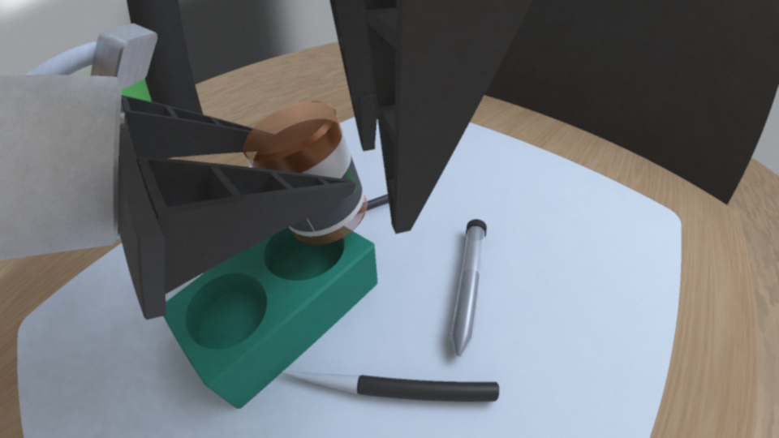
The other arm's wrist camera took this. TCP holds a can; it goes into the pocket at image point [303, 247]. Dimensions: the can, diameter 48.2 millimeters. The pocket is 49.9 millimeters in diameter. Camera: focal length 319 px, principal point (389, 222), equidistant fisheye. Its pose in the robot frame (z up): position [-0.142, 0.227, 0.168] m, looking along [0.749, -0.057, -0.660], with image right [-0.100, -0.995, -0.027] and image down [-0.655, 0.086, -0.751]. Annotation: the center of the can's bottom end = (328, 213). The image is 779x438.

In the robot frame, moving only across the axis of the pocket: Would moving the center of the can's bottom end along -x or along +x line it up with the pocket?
-x
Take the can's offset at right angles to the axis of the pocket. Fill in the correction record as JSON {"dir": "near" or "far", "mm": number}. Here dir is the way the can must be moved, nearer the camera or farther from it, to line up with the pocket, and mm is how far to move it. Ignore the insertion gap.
{"dir": "near", "mm": 10}
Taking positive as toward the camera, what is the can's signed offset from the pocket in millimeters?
-10 mm
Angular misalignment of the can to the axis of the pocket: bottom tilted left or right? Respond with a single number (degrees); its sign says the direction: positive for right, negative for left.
12
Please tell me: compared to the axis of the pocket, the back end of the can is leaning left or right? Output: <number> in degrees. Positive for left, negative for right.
12
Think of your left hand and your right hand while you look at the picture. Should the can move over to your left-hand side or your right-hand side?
It should move over to the left-hand side.
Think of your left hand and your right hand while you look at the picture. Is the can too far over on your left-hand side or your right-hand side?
It's too far over on the right-hand side.
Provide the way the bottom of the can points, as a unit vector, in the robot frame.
[0.11, -0.18, -0.98]
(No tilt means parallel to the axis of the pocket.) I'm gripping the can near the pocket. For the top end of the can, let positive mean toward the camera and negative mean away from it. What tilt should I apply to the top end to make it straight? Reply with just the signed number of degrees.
-4
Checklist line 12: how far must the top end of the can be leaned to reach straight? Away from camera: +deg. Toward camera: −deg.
4°
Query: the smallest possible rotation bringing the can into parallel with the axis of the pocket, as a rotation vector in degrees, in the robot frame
[11, 7, 0]
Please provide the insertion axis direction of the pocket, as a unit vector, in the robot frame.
[0.00, 0.00, -1.00]
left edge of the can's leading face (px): (295, 227)
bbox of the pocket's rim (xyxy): [263, 220, 344, 280]
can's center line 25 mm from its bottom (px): (313, 183)
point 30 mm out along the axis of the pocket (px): (292, 208)
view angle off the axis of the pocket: 47°
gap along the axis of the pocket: 13 mm
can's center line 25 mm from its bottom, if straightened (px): (322, 178)
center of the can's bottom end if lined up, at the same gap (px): (298, 231)
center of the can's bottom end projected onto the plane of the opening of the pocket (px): (331, 229)
